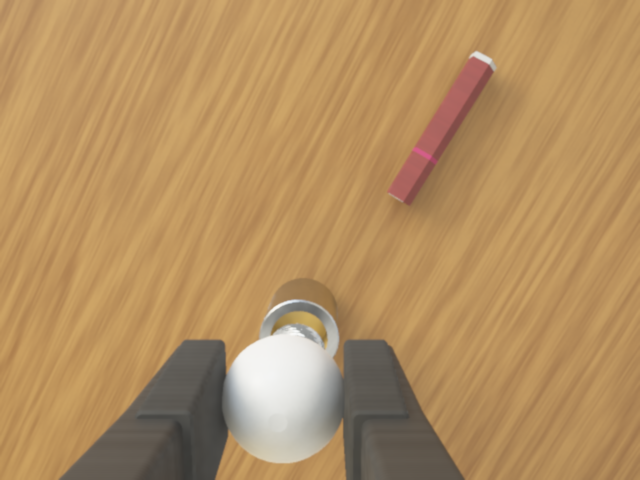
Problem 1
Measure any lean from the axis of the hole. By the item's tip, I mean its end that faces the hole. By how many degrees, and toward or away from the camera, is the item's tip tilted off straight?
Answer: 2.9 degrees, away from the camera.

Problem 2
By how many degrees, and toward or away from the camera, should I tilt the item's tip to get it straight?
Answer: 2.9 degrees, toward the camera.

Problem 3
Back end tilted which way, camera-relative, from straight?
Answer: Toward the camera.
